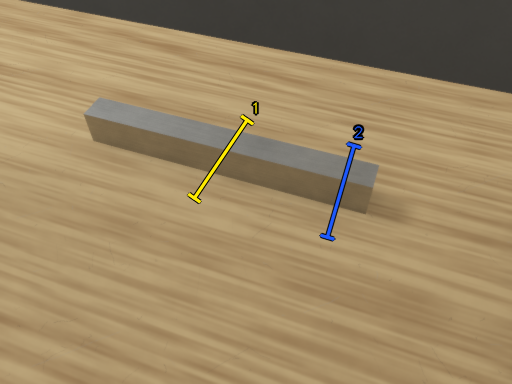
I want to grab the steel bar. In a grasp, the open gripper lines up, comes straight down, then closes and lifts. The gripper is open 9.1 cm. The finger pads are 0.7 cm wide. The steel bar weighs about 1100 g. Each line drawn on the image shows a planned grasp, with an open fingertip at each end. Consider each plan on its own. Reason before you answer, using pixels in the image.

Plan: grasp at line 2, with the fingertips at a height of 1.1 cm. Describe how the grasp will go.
Open fingertips: (327, 237) and (354, 145)
Way in: clear.
The fingers overlap it by 1.7 cm from their tips.
Width at the pads: 2.2 cm
Once gripped, the pads press on it head-on.
Weight: about 1100 g
Center of mass: (223, 151), 9.1 cm horizontally from the middle of where it's gripped
That's more twist than the pads can resist.
Answer: It swings in the fingers, since they grip too far from its center of mass.

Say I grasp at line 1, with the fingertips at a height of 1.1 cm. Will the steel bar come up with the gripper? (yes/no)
Open fingertips: (194, 198) and (247, 120)
Way in: clear.
The fingers overlap it by 1.7 cm from their tips.
Width at the pads: 2.2 cm
Once gripped, the pads press on it head-on.
Weight: about 1100 g
Center of mass: (223, 151), 0.1 cm horizontally from the middle of where it's gripped
The pads can hold that.
Answer: yes
